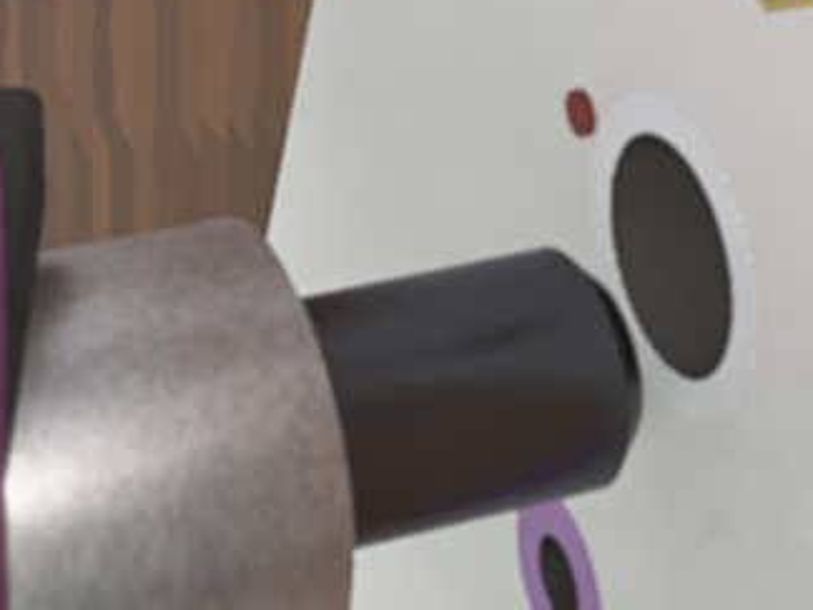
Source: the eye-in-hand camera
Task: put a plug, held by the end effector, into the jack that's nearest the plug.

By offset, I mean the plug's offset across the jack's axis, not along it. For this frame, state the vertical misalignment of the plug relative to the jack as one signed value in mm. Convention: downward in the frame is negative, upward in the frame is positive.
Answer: -3 mm

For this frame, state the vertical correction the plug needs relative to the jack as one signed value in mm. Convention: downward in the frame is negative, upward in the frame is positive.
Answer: +3 mm

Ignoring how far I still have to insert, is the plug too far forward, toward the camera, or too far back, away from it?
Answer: It's too far back.
